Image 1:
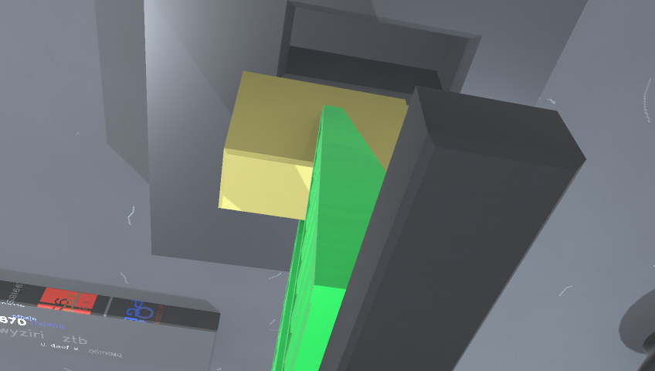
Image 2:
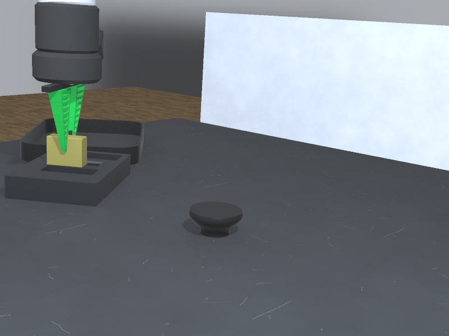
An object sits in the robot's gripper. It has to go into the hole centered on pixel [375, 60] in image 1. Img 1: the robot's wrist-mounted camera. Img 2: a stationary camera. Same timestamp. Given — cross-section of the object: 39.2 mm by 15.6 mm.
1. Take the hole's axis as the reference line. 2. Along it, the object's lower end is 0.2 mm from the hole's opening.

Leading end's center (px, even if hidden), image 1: (319, 111)
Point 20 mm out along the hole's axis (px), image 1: (382, 105)
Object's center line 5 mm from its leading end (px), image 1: (319, 122)
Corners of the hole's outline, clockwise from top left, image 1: (295, 10), (470, 42), (447, 104), (284, 77)
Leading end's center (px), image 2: (67, 164)
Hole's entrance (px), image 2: (81, 162)
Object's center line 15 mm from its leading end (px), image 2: (67, 151)
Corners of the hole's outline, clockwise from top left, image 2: (60, 162), (66, 159), (100, 162), (96, 165)
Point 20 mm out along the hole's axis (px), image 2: (81, 144)
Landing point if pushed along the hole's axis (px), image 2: (67, 164)
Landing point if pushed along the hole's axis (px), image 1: (319, 110)

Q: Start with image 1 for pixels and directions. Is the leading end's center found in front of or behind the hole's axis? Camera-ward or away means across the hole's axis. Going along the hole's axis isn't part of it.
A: Behind

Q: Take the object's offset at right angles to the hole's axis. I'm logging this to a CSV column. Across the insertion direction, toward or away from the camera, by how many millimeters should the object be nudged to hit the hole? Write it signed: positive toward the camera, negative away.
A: 12.8

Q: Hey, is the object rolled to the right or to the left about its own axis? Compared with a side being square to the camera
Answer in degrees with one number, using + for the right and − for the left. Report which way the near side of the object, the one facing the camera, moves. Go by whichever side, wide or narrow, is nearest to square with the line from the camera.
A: 10

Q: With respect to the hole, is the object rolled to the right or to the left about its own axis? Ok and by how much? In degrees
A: 1 deg right

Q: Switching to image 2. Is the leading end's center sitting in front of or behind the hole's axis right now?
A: In front

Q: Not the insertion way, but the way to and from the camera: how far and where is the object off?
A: 11.5 mm too close to the camera

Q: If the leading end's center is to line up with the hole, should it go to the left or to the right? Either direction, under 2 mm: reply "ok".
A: Right

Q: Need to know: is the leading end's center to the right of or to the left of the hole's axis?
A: Left
